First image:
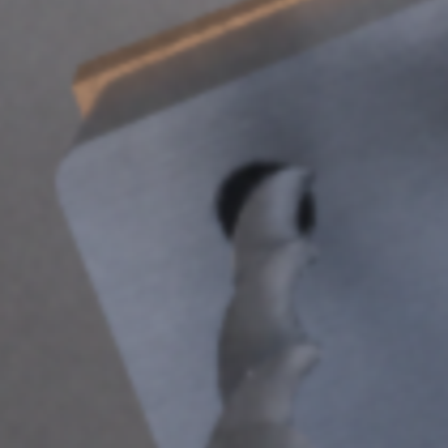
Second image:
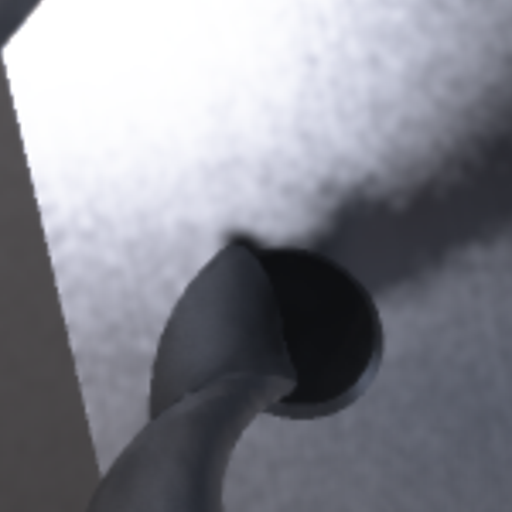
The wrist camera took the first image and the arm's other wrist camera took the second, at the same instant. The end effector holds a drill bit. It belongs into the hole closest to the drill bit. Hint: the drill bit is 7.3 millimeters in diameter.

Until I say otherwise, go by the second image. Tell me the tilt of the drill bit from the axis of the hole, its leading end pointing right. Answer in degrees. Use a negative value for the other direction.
-1
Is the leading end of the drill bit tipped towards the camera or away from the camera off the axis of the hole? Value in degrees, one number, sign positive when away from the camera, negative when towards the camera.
-1
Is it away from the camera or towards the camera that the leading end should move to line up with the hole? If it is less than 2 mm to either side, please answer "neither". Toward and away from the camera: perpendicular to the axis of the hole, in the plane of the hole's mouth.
neither
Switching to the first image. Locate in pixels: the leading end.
(279, 189)
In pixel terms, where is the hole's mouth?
(264, 212)
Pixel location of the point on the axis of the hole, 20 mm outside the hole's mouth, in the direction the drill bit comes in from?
(260, 297)
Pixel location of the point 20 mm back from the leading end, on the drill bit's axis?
(274, 274)
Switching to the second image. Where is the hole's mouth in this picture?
(291, 333)
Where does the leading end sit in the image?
(248, 306)
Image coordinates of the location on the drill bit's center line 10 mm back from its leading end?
(215, 397)
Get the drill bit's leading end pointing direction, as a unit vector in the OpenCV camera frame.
[0.24, -0.20, 0.95]
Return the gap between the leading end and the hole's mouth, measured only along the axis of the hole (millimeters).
1.2
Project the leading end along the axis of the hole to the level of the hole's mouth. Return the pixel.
(251, 297)
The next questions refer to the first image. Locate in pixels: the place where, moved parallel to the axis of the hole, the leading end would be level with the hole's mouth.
(279, 186)
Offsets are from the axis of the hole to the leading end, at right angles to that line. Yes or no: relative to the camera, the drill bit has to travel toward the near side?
No
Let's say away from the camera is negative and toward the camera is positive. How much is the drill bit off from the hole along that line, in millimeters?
+2.5 mm
